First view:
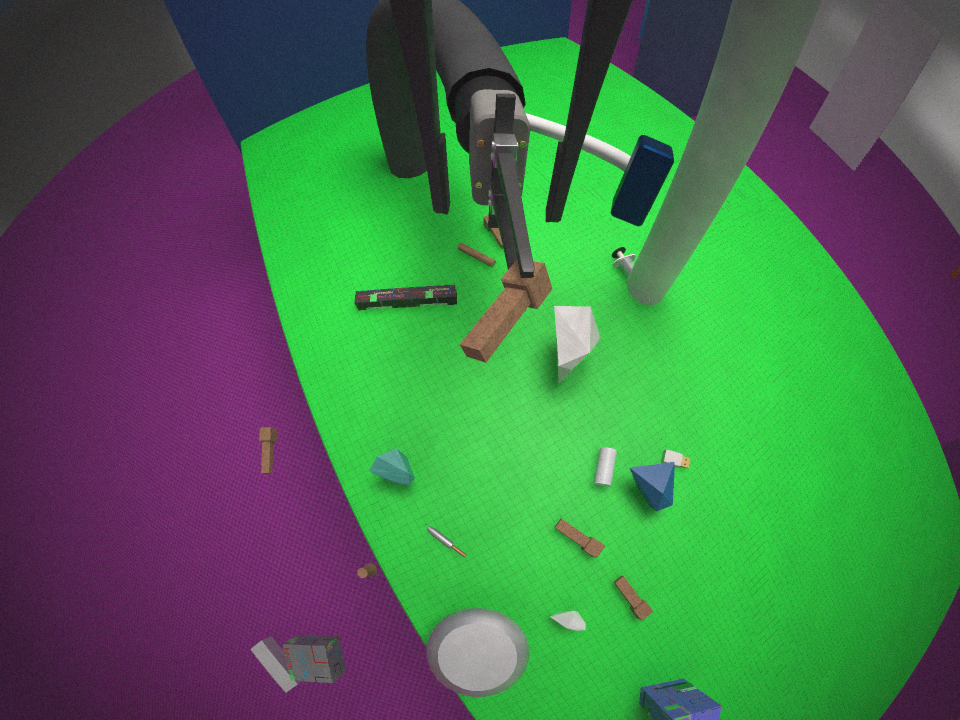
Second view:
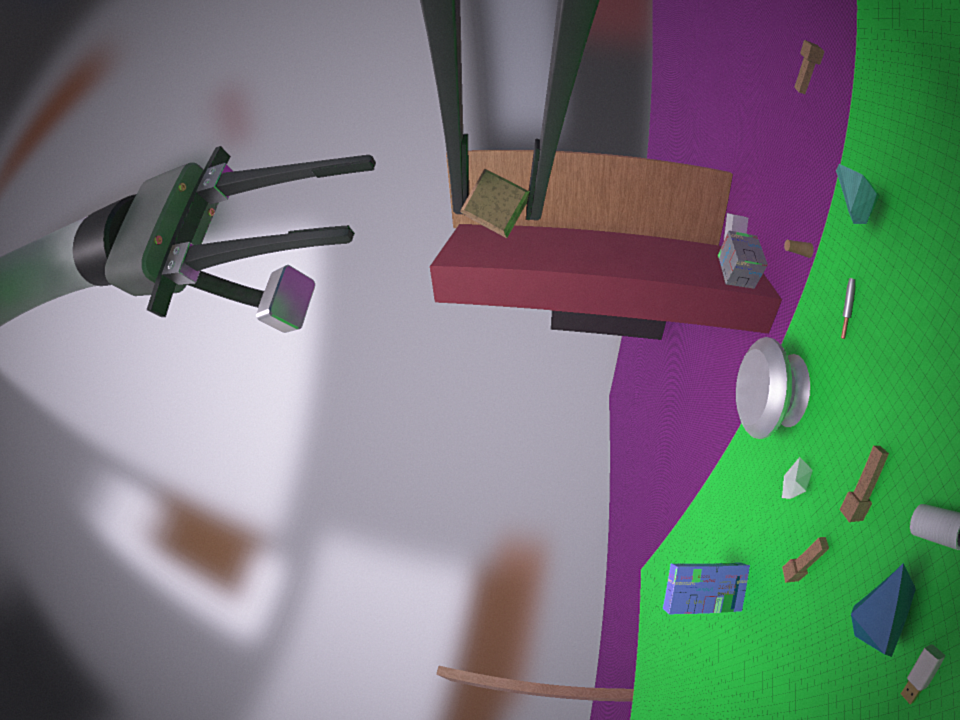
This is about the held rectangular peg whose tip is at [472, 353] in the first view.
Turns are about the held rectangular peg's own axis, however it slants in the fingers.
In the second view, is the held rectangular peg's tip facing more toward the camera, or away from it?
away
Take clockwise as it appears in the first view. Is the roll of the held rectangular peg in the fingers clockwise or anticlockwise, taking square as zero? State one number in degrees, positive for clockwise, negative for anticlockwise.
-24
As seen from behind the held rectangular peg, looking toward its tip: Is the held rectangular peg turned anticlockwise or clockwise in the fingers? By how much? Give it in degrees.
clockwise, 24 degrees
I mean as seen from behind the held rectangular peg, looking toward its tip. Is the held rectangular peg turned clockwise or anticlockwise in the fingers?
clockwise
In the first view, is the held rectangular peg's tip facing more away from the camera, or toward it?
toward
